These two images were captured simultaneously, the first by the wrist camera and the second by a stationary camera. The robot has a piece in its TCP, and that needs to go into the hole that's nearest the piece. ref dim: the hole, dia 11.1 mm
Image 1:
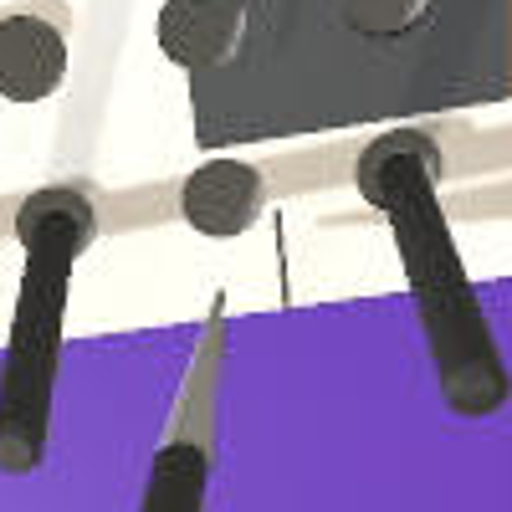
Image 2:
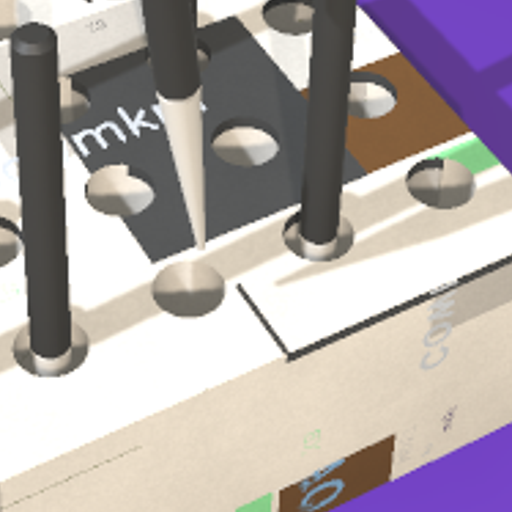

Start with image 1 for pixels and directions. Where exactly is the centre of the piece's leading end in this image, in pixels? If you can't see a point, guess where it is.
x=220, y=292
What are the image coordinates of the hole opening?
x=223, y=198
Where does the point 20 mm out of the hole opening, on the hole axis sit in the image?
x=226, y=258
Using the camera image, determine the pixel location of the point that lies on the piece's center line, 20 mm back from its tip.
x=200, y=378
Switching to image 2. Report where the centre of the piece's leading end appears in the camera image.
x=201, y=246
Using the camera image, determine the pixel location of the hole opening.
x=188, y=288
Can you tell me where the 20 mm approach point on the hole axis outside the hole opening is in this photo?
x=189, y=196
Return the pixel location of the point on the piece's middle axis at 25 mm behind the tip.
x=186, y=140
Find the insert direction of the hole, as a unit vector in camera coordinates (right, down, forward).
[-0.02, 0.76, 0.65]
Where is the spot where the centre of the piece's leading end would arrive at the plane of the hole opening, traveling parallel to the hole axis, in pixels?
x=200, y=320
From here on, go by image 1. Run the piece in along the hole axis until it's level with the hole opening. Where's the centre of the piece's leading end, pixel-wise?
x=218, y=243
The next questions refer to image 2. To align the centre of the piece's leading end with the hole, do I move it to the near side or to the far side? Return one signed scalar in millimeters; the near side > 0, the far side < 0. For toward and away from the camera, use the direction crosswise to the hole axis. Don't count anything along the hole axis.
-6.0
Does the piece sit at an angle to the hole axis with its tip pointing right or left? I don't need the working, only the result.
Right
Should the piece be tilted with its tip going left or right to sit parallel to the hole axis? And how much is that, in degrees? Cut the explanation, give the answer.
Left, 5.3°
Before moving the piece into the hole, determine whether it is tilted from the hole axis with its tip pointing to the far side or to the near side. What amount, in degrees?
Far side, 7.6°
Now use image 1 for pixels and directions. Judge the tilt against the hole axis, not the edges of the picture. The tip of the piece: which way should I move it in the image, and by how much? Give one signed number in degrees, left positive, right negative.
8.1°
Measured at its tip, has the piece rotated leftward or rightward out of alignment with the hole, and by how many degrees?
Rightward, 8.1°
